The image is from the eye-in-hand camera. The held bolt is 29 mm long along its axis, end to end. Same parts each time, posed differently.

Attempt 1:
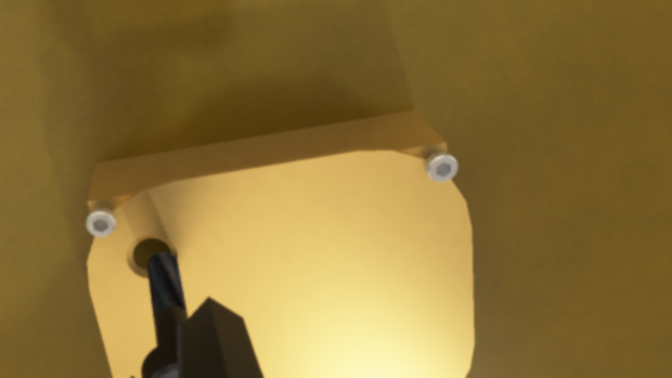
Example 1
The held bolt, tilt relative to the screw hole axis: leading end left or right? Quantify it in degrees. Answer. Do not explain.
6° left

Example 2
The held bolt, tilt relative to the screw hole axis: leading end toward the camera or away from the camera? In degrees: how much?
3° toward
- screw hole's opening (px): (152,257)
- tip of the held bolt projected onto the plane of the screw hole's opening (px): (162,262)

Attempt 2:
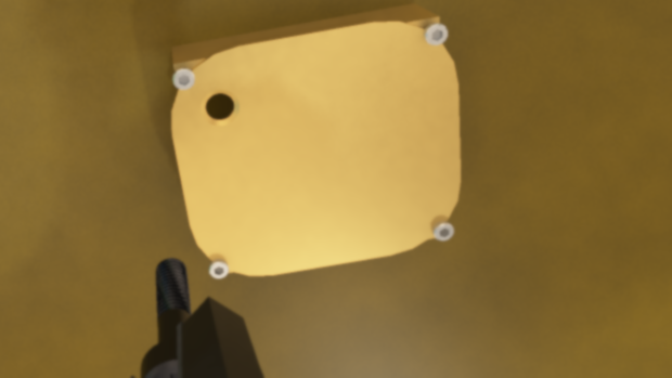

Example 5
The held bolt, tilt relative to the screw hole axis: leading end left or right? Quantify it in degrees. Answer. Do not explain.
1° left

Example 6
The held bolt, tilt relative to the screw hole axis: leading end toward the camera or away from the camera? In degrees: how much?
0°
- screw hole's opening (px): (220,107)
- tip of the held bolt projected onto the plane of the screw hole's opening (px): (167,162)

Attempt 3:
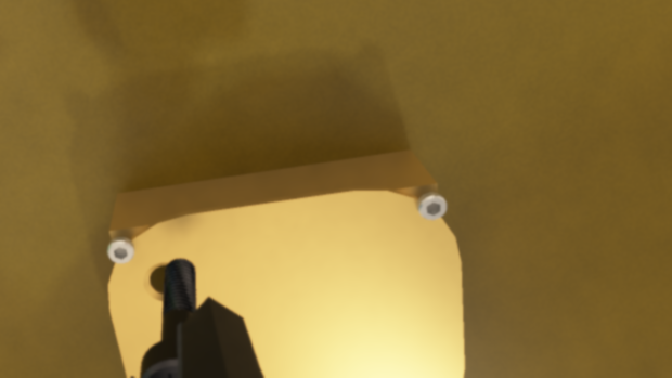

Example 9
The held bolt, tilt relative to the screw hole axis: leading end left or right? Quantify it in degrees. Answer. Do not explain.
0°

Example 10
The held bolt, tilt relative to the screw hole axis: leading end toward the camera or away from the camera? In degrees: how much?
0°
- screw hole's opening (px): (166,282)
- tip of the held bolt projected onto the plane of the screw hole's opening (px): (180,243)

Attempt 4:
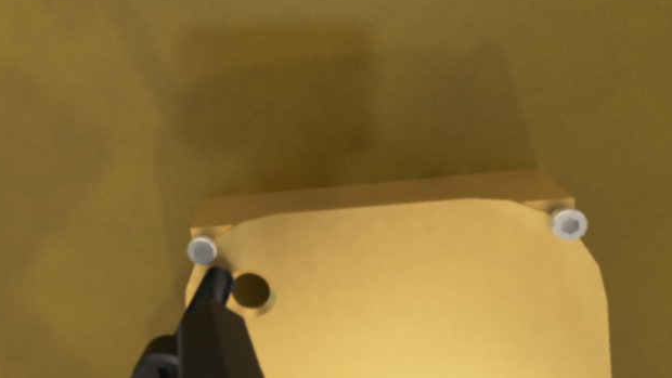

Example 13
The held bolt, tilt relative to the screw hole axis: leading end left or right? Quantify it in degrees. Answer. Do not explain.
7° right

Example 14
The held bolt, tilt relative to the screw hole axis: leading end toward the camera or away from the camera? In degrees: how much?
6° toward
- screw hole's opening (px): (250,293)
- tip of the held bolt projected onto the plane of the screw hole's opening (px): (220,277)

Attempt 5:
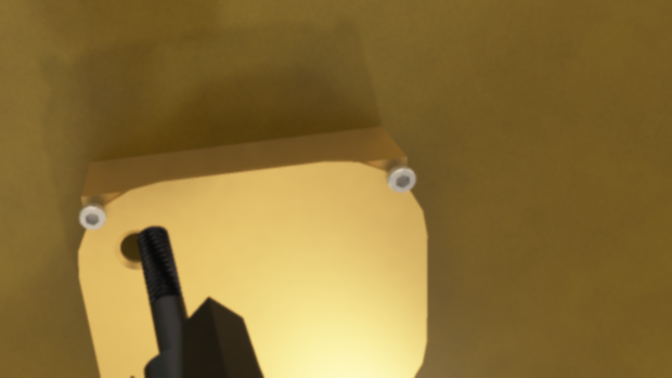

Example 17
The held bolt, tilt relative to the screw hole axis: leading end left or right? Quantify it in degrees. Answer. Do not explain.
12° left

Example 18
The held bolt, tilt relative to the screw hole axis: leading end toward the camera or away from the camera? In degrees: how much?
20° toward
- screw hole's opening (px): (137,250)
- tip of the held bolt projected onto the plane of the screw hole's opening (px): (153,200)

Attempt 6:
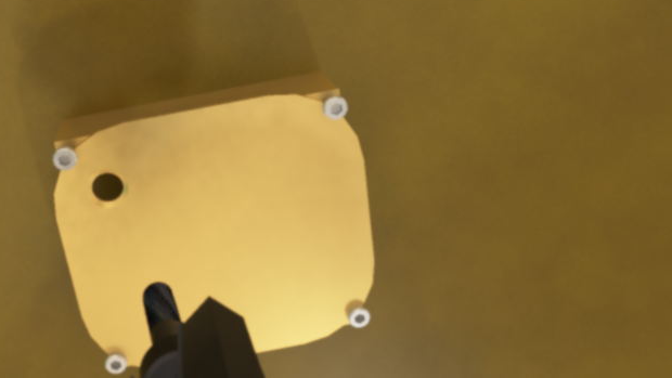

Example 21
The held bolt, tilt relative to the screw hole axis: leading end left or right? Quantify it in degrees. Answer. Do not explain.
5° left

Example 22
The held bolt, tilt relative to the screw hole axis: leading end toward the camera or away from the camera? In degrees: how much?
9° away
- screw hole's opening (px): (107,188)
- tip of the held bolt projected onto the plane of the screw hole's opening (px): (154,221)

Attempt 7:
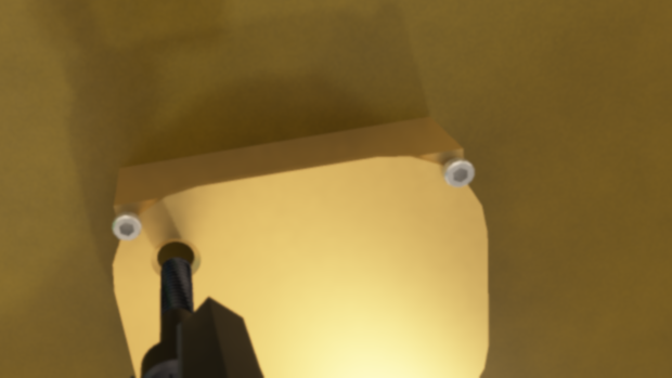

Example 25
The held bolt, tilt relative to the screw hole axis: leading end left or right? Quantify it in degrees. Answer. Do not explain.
0°

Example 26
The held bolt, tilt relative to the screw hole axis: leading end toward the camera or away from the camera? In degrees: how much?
0°
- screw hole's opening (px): (175,260)
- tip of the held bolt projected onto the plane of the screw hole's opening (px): (175,260)

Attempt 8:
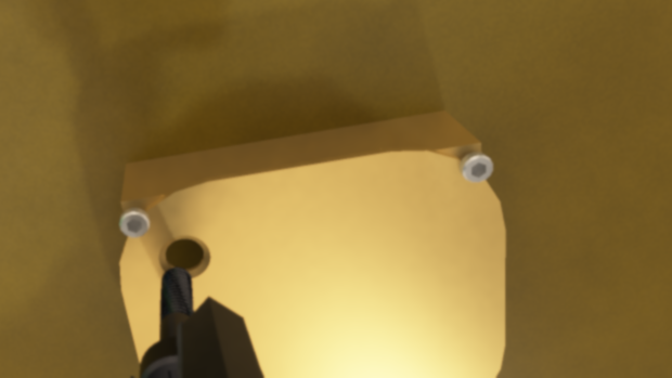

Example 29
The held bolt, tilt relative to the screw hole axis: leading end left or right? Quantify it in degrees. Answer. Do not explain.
0°

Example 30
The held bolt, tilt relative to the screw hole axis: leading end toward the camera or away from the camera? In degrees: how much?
5° away
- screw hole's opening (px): (184,257)
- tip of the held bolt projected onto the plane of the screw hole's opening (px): (176,279)
